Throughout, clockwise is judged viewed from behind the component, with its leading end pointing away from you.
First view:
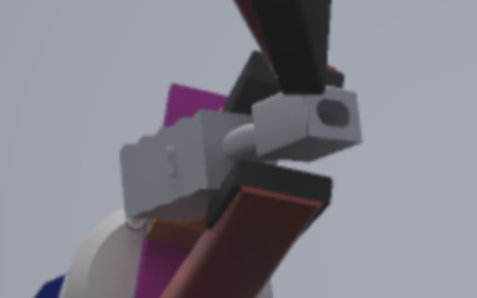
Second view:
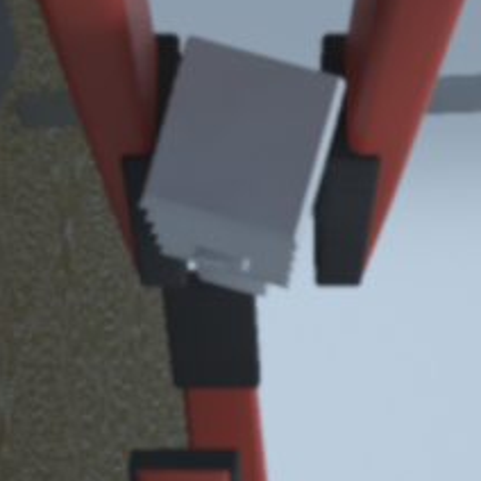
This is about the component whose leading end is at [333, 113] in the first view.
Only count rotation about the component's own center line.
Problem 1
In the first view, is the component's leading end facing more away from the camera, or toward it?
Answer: toward
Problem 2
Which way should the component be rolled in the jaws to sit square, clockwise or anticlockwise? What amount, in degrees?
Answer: anticlockwise, 16°
